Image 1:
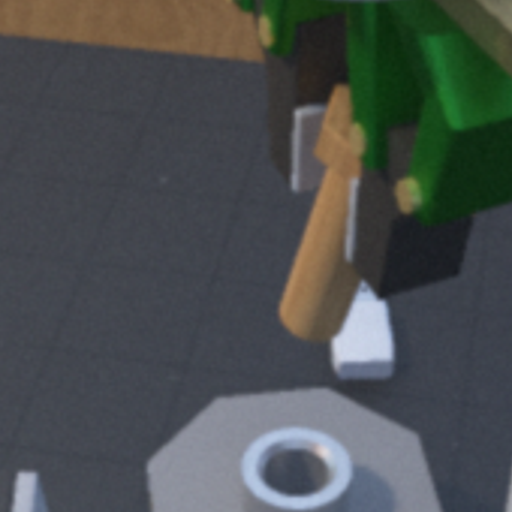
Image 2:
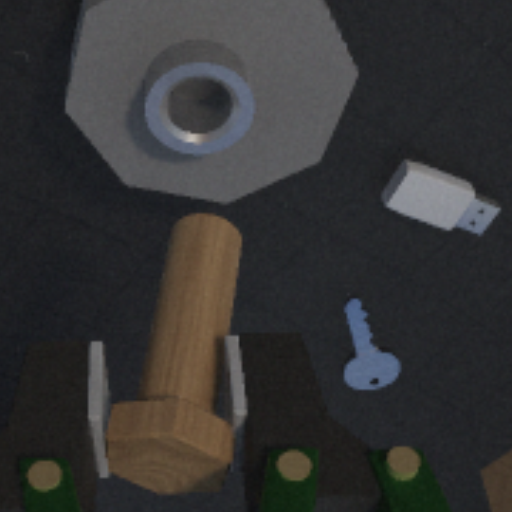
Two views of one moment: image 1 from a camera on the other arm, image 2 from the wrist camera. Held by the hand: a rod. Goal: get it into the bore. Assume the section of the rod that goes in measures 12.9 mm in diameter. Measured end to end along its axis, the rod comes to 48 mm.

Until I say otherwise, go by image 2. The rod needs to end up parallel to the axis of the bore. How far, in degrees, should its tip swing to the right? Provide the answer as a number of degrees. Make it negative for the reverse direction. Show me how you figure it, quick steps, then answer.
Tip at [207, 232]
30 mm back along its center line: [183, 369]
If it were straight, that would be at [220, 353]
The difference has a component of 39.0 px to the left
At about 6.28 px/mm, that's 39.0 / 6.28 = 6.2 mm
Its rear end leans asin(6.2 / 30) = 12° that way, so its tip points to the right
=> -12
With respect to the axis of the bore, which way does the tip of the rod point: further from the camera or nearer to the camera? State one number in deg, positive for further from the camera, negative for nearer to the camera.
-7
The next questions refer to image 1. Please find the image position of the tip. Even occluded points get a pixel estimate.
[310, 321]
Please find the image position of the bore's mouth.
[296, 467]
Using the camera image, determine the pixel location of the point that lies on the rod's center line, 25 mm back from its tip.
[346, 226]
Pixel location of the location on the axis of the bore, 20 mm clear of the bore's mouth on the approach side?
[299, 400]
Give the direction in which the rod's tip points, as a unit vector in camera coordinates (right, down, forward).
[-0.21, 0.49, 0.84]
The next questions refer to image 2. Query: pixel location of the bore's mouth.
[199, 109]
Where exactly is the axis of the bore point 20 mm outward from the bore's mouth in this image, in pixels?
[206, 160]
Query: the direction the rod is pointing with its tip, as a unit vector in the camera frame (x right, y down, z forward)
[0.18, -0.87, 0.47]
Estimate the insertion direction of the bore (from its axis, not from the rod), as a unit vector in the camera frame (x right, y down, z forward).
[-0.01, -0.79, 0.61]
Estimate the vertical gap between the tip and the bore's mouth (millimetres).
42.0 mm
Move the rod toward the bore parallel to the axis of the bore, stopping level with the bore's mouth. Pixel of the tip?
[194, 113]
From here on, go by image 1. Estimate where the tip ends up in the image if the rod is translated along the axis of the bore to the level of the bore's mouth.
[302, 470]
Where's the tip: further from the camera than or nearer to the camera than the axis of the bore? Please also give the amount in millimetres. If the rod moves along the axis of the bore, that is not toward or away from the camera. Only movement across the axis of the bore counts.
nearer, 0.8 mm
